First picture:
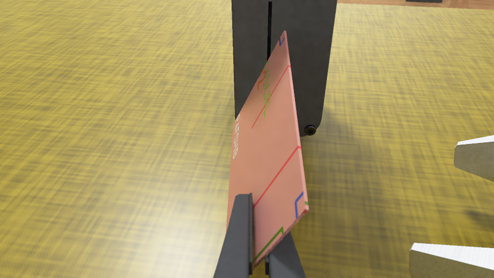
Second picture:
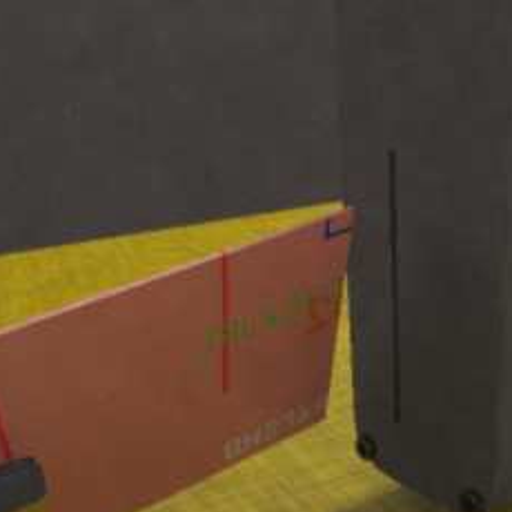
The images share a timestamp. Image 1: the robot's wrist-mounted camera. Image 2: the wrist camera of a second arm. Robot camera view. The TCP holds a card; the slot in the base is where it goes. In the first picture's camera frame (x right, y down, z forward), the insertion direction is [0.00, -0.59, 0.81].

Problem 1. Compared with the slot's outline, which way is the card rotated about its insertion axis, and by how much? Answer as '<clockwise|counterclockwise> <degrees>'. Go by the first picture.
clockwise 24
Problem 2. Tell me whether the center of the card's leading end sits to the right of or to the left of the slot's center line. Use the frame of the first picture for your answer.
Left
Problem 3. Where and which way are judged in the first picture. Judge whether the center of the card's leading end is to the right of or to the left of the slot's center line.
Left
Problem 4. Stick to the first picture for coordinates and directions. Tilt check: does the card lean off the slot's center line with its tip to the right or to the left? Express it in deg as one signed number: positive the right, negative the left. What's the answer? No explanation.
1
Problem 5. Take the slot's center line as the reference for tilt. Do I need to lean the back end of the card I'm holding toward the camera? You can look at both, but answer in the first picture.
Yes.
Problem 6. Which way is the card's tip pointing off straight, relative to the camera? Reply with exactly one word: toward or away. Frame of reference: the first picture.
toward
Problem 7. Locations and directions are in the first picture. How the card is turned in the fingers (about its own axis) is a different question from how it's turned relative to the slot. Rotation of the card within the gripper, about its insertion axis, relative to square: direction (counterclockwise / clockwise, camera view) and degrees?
clockwise, 24°
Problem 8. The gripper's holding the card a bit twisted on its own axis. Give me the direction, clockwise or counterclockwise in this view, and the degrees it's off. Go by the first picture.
Clockwise, 24°
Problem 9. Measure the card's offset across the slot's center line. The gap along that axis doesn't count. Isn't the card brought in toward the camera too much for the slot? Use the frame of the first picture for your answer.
No
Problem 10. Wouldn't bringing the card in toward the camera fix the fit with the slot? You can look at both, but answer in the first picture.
Yes
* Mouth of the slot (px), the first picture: (268, 62)
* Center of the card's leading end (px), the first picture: (256, 82)
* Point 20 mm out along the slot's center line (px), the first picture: (270, 83)
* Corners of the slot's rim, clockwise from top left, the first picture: (268, 3), (272, 3), (268, 112), (265, 112)
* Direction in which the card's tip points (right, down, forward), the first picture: [0.01, -0.68, 0.73]
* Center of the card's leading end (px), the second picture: (337, 326)
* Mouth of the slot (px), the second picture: (395, 297)
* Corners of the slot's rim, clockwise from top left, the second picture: (388, 155), (394, 155), (400, 421), (395, 419)
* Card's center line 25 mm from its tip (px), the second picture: (229, 373)
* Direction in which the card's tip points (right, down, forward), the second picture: [0.80, -0.40, 0.44]
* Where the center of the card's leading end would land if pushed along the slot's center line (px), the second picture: (378, 314)
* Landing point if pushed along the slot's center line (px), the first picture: (256, 71)
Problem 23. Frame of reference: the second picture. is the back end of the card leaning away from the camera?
yes
